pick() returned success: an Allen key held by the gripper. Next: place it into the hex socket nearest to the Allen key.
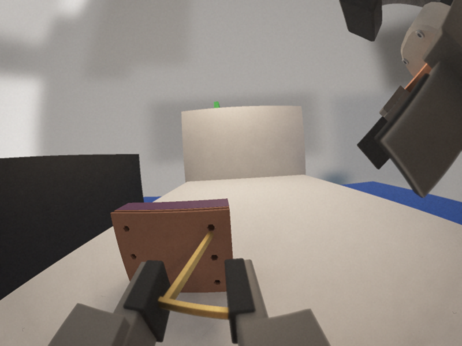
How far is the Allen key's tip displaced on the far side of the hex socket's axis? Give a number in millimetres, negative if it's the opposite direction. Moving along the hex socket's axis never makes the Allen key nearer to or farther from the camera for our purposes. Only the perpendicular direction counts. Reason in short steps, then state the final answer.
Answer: Tip at (210, 234), hex socket at (211, 228)
Gap along the axis ≈ 4.6 mm
Pushed straight in, it lands at (211, 231)
Its miss has a component of 3.6 px farther from the camera
Scale that way ≈ 1.19 px/mm
Offset = 3.6 / 1.19 = 3.0 mm
So: 3.0
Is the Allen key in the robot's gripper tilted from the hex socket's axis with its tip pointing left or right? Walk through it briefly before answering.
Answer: Tip at (210, 234)
50 mm back along its center line: (185, 273)
If it were straight, that would be at (207, 274)
The difference has a component of 21.8 px left
At about 2.03 px/mm, that's 21.8 / 2.03 = 10.7 mm
Its tail end leans asin(10.7 / 50) = 12° that way, so its tip points right
So: right
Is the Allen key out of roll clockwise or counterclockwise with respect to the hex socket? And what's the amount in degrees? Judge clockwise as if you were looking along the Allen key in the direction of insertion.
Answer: Can't tell exactly from this view: probably between 17 deg clockwise and 20 deg counterclockwise. I'd look again from closer, or from another side.
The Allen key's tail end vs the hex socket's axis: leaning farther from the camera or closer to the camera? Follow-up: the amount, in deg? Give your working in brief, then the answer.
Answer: Tip at (210, 234)
50 mm back along its center line: (185, 273)
If it were straight, that would be at (207, 274)
The difference has a component of 2.8 px farther from the camera
At about 1.53 px/mm, that's 2.8 / 1.53 = 1.8 mm
Its tail end leans asin(1.8 / 50) = 2° that way, so its tip points closer to the camera
So: farther, 2 deg
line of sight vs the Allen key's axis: 29 deg
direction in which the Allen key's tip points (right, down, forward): [0.15, -0.10, 0.98]
